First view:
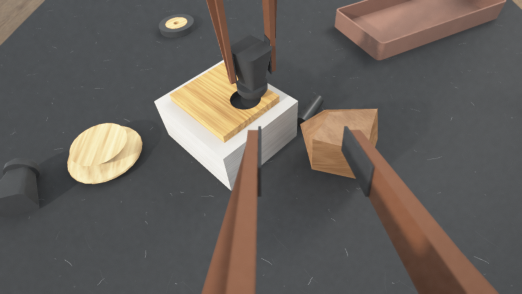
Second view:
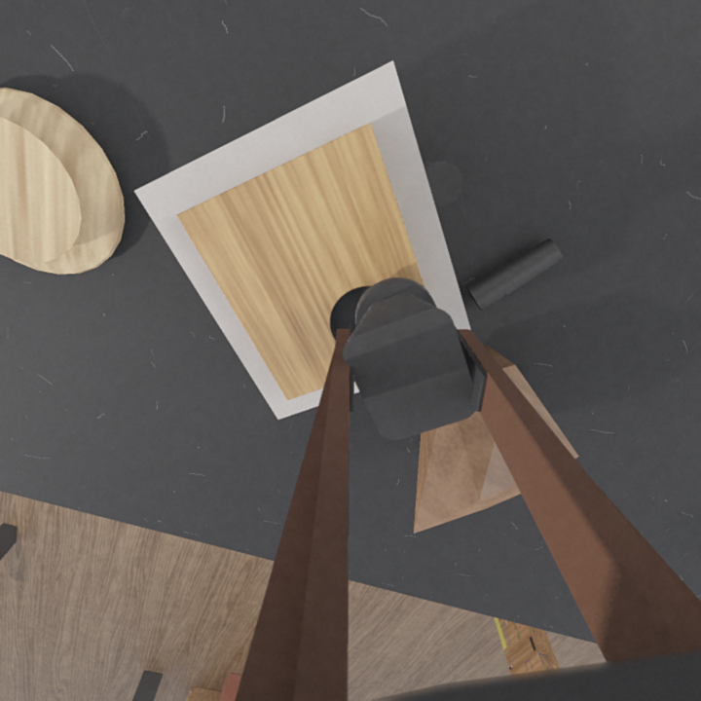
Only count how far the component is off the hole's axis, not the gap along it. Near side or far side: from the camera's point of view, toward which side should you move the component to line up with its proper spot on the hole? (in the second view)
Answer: Far side
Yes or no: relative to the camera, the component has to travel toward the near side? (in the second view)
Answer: No
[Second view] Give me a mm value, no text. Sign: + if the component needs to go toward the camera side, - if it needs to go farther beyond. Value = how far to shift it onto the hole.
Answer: -3
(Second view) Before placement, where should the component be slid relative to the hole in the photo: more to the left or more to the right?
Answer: It should be slid more to the left.
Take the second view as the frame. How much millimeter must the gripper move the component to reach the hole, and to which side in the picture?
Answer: 10 mm to the left
